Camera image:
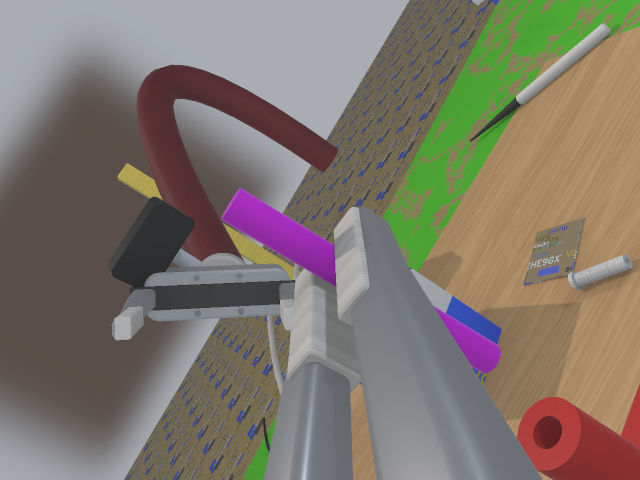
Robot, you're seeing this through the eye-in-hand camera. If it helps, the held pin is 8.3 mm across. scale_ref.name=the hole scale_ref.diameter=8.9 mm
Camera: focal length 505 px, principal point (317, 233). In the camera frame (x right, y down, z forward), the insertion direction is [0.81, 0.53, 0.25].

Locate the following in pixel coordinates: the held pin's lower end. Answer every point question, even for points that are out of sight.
(488, 358)

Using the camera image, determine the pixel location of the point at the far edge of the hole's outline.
(536, 424)

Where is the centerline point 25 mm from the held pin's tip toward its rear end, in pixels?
(413, 312)

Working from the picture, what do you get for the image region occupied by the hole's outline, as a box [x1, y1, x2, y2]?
[533, 416, 562, 449]

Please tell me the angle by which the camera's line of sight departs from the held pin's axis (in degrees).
54 deg

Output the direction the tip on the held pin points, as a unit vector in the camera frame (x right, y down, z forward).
[0.83, 0.51, 0.24]

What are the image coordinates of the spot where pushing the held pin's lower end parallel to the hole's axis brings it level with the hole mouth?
(552, 399)

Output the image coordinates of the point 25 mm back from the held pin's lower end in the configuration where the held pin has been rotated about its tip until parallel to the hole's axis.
(415, 310)

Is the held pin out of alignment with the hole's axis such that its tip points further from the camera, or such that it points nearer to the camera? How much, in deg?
nearer, 1 deg

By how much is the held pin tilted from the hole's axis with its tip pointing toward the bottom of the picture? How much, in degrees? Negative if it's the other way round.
-2

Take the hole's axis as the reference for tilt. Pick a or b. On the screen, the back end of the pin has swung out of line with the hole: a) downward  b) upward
a

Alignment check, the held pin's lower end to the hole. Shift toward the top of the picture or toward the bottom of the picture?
down

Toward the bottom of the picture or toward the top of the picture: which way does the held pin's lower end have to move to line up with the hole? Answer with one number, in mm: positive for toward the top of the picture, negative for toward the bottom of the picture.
-8.1

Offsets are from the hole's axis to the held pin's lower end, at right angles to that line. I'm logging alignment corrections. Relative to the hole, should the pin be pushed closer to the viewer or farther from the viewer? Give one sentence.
It should be pushed closer to the viewer.

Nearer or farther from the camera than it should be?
farther
